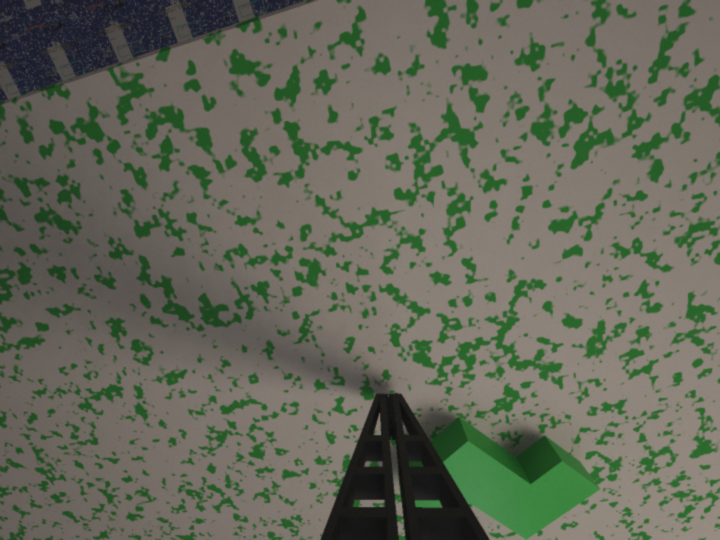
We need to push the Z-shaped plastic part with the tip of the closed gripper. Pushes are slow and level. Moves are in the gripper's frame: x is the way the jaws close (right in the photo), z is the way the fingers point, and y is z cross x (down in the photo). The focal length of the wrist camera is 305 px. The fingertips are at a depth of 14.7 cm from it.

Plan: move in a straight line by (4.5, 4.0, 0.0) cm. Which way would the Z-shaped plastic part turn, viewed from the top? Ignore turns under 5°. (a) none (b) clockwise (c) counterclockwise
a

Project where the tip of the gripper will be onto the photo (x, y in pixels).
(474, 462)

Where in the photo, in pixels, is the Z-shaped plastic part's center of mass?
(493, 479)
